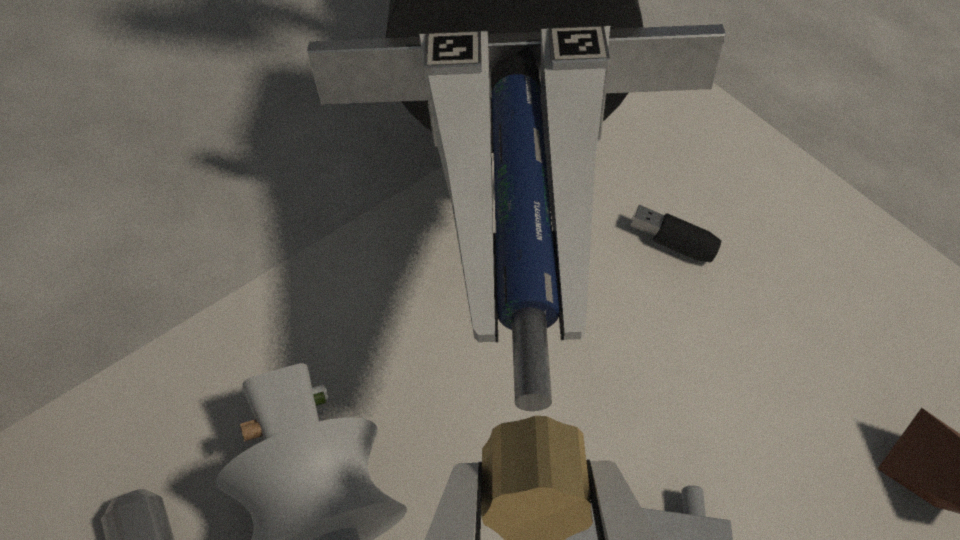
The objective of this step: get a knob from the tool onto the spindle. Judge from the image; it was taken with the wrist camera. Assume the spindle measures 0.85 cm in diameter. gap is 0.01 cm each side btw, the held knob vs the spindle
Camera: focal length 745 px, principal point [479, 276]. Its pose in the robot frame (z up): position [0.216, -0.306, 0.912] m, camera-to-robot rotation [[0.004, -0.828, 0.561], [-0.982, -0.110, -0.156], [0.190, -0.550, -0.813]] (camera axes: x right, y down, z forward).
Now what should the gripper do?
Tilt the knob's tail end 9° farther from the camera, pivoting on its leading end. Shift the knob 2.1 mm closer to the camera. Then push it straight on.
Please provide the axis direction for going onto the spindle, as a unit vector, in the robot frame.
[1.00, 0.00, -0.06]
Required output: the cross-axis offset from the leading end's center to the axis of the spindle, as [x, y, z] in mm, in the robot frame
[0.1, 0.3, 2.1]
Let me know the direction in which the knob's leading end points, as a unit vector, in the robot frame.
[0.98, -0.05, -0.21]
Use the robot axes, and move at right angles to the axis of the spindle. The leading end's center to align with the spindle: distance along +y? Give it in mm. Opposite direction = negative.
+0.3
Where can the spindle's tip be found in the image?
[533, 402]
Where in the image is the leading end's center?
[534, 446]
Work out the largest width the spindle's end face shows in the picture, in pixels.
37
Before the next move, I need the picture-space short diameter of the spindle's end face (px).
17
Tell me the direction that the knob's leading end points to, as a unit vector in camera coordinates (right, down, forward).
[0.01, -0.69, 0.73]
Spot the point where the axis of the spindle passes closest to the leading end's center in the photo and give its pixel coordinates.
[535, 441]
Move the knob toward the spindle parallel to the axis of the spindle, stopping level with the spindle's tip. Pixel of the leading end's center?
[532, 407]
